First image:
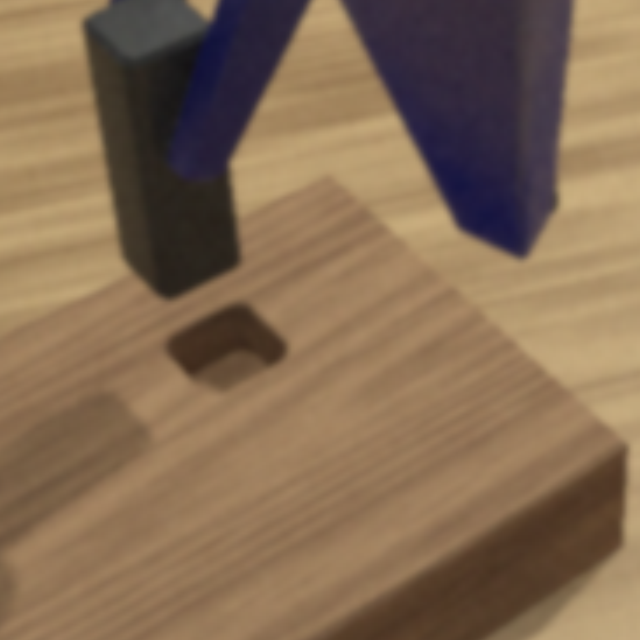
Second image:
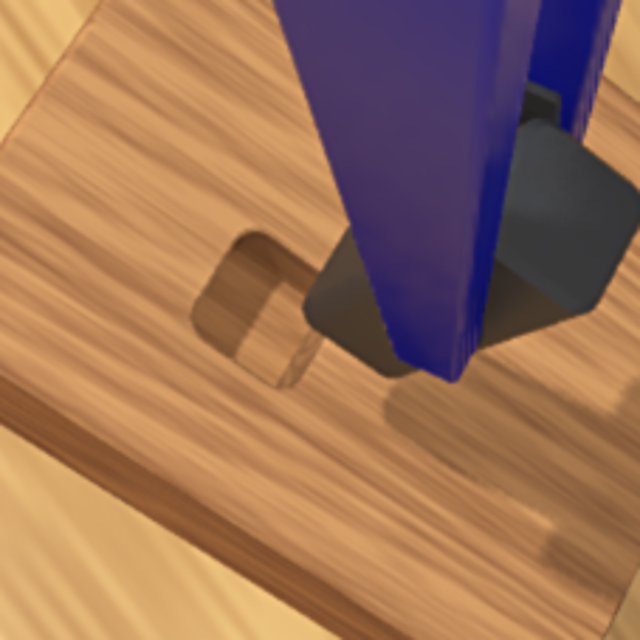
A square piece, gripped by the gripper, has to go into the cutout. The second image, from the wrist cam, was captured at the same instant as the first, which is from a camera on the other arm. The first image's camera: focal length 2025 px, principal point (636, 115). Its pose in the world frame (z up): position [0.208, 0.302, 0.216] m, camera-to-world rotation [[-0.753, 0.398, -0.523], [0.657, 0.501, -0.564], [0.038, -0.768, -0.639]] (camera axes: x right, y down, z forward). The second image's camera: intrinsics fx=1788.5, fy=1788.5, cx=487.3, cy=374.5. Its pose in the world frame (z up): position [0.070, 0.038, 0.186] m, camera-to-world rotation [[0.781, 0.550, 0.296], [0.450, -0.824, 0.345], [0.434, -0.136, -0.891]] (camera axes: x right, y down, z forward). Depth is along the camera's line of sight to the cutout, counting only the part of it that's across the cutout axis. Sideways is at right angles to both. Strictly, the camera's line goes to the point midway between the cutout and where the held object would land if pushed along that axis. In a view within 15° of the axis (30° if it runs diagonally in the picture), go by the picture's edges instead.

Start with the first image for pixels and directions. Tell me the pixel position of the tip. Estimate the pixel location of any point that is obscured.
(182, 261)
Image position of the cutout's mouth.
(225, 346)
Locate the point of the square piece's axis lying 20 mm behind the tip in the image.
(167, 157)
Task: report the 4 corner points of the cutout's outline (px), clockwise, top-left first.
(156, 341), (241, 297), (295, 352), (209, 399)
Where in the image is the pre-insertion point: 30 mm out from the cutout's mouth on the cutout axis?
(206, 200)
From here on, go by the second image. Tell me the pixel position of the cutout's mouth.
(270, 308)
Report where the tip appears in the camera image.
(374, 301)
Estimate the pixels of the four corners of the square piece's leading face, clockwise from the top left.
(356, 225), (443, 287), (392, 377), (302, 315)
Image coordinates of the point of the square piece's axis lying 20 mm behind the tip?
(451, 265)
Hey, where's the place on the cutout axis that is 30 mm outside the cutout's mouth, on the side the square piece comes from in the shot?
(366, 259)
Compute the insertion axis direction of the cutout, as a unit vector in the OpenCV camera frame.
[-0.43, 0.14, 0.89]
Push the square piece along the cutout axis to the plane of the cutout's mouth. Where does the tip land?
(306, 332)
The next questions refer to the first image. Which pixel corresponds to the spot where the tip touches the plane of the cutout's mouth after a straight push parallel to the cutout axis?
(197, 362)
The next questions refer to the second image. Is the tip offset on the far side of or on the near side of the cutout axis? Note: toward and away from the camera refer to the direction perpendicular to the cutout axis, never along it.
Far side
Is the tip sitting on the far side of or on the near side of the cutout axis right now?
Far side
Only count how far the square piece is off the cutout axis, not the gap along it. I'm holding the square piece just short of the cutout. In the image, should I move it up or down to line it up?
up
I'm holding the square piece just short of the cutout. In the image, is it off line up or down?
down
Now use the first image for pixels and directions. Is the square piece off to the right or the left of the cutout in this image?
The left
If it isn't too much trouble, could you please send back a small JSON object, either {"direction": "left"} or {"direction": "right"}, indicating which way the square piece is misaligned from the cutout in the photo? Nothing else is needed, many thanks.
{"direction": "left"}
